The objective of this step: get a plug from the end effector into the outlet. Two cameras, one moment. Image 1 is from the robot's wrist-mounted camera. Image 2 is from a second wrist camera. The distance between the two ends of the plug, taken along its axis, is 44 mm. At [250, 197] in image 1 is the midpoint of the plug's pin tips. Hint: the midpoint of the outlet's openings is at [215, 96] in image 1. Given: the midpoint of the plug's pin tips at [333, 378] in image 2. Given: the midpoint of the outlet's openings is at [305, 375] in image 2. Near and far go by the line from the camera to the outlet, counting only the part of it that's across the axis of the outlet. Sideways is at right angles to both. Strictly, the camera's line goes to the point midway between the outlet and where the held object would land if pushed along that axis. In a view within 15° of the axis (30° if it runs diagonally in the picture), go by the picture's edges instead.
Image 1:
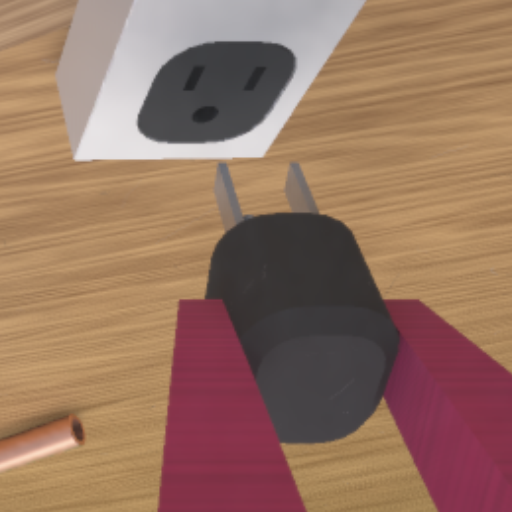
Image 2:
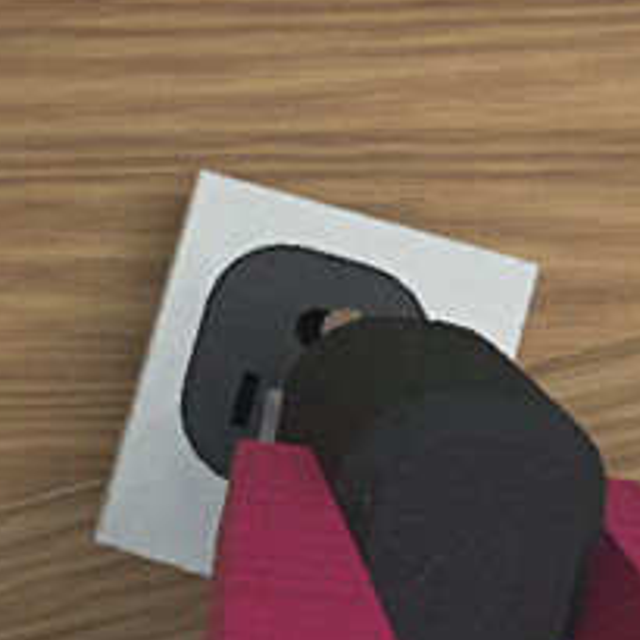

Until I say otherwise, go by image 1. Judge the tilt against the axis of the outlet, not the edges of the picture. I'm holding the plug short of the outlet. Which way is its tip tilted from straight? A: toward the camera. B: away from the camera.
B

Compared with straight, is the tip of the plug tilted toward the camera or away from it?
The tip is tilted 21° away from the camera.

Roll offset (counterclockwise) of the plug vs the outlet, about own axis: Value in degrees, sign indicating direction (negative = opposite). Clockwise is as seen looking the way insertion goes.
9

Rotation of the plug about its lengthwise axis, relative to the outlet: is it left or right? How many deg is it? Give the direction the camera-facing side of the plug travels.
Left, 9°

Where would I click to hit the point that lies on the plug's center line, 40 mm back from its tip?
[307, 369]

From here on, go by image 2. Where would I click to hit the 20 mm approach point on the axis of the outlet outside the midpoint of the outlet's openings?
[328, 377]

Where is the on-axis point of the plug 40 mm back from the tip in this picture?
[453, 548]

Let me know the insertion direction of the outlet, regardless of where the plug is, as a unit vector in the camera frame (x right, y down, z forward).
[0.09, 0.10, 0.99]

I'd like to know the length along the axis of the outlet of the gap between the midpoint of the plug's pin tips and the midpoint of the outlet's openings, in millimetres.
24.2 mm

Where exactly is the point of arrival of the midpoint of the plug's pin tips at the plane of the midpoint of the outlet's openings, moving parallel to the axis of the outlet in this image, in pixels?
[305, 375]

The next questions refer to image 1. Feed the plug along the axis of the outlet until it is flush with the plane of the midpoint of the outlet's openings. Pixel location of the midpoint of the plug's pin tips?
[215, 95]
